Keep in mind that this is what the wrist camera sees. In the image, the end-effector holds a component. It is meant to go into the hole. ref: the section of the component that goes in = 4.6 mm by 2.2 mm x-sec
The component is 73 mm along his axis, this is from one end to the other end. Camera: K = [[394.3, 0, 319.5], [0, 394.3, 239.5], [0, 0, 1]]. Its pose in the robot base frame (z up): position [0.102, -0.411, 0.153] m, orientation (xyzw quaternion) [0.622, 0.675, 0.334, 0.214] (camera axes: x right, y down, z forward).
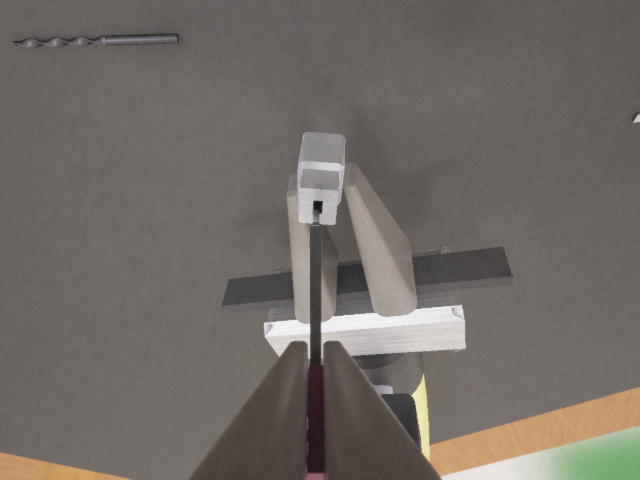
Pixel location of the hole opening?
(317, 207)
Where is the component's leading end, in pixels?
(315, 214)
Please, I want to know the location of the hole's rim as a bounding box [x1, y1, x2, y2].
[313, 200, 322, 213]
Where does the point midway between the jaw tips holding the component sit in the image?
(315, 364)
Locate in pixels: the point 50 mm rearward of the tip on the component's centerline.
(315, 363)
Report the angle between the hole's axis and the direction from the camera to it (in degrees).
41°
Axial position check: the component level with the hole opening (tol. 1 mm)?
yes
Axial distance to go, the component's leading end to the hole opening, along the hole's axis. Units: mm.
0.2 mm
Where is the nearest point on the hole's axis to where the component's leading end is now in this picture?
(317, 207)
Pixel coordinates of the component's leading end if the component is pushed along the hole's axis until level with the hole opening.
(315, 214)
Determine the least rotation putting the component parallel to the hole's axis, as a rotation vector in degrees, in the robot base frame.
[4, 0, 0]
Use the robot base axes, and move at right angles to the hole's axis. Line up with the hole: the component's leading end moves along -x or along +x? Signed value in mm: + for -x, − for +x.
+3.0
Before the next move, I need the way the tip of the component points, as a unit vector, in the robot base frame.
[-0.01, 0.12, -0.99]
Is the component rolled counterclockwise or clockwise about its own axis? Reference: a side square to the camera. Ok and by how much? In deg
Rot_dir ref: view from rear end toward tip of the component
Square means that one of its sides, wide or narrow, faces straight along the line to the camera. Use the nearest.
clockwise, 2°
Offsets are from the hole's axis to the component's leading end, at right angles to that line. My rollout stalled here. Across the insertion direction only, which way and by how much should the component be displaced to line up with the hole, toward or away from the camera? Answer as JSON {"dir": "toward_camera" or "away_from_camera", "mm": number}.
{"dir": "toward_camera", "mm": 3.0}
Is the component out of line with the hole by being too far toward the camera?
No
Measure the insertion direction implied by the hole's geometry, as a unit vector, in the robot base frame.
[-0.02, 0.19, -0.98]
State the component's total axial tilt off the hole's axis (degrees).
4°
